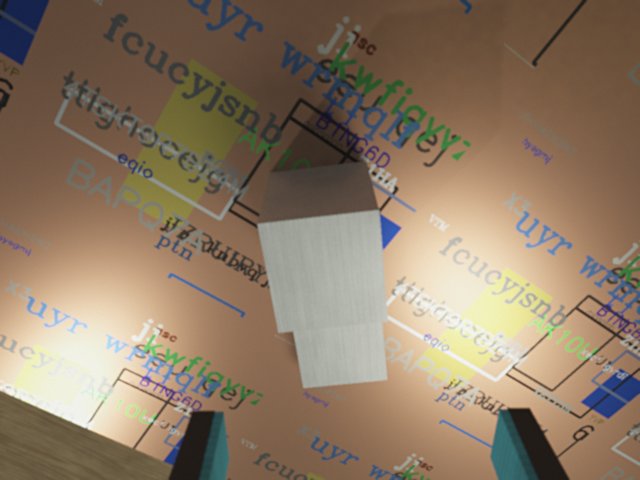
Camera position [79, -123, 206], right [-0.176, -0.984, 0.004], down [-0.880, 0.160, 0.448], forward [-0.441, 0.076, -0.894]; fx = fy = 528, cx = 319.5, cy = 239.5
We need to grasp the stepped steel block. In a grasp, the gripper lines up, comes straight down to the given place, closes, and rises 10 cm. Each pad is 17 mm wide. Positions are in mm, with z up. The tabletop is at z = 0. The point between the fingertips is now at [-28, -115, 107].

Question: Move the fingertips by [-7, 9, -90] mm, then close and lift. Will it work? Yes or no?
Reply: Yes

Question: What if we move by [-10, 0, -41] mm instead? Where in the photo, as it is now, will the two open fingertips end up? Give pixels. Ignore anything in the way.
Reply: [253, 361] and [458, 359]
